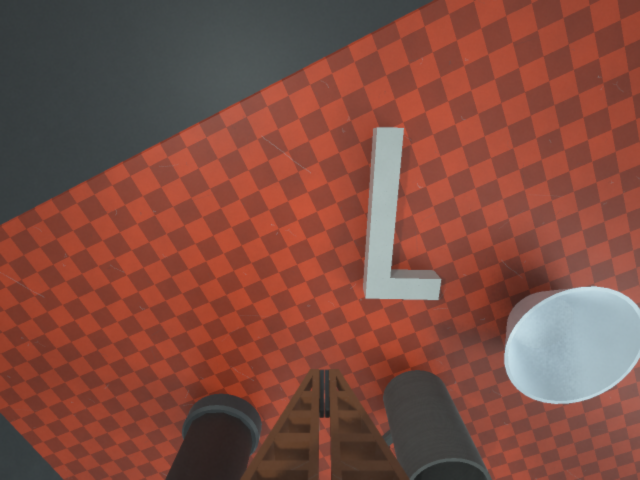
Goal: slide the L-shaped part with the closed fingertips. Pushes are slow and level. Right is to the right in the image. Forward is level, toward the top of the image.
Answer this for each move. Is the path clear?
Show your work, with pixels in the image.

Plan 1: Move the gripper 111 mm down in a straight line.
Path of the gripper's tip: [324, 373] to [323, 264]
Height above the table: 200 mm to 89 mm
Nothing is in the way.
Answer: Yes.
